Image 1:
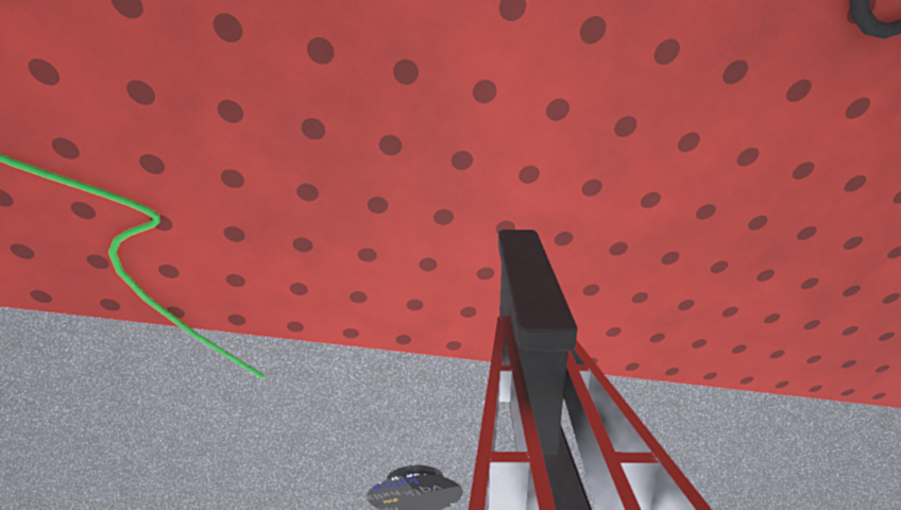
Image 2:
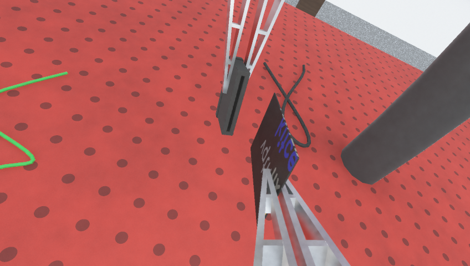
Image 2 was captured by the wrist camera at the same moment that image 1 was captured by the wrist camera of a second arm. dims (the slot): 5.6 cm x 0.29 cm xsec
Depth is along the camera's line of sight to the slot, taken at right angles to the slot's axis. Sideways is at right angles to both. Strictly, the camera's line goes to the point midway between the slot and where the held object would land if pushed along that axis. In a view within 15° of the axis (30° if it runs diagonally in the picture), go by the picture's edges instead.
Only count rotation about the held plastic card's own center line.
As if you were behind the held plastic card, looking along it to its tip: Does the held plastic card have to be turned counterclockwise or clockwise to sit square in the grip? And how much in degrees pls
Counterclockwise, 17.9 degrees
